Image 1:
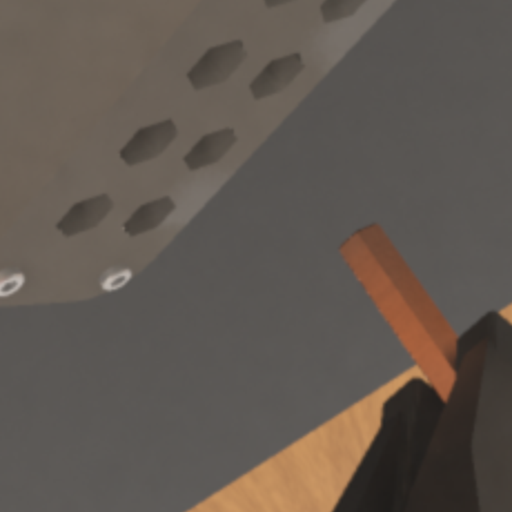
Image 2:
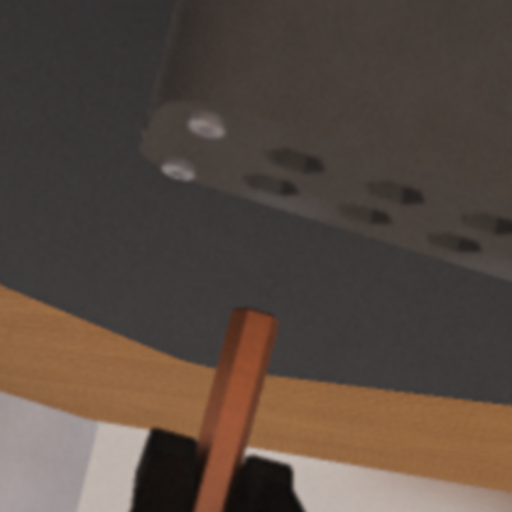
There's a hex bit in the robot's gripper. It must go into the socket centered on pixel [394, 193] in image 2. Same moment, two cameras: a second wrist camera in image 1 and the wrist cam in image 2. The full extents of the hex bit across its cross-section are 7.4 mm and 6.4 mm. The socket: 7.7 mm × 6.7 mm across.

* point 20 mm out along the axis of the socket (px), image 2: (351, 363)
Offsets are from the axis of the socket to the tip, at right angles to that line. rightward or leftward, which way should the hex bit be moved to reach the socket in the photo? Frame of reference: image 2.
rightward
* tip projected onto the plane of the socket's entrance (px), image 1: (319, 182)
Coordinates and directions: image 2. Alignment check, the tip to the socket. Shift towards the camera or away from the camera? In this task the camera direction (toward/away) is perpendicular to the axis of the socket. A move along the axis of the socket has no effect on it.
towards
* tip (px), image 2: (256, 313)
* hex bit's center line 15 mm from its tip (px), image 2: (230, 412)
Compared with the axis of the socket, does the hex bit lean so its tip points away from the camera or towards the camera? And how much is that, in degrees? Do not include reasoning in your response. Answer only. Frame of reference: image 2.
0°
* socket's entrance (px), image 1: (149, 143)
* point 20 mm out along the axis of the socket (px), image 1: (249, 288)
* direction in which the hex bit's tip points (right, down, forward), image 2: [0.26, -0.97, 0.00]
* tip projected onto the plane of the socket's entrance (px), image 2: (273, 249)
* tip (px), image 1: (358, 238)
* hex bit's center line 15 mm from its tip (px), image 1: (420, 326)
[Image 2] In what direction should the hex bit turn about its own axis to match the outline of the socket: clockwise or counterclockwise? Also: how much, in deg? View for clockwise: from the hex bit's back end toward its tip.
1° clockwise
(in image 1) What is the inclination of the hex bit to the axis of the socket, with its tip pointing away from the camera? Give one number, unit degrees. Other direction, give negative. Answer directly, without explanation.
0
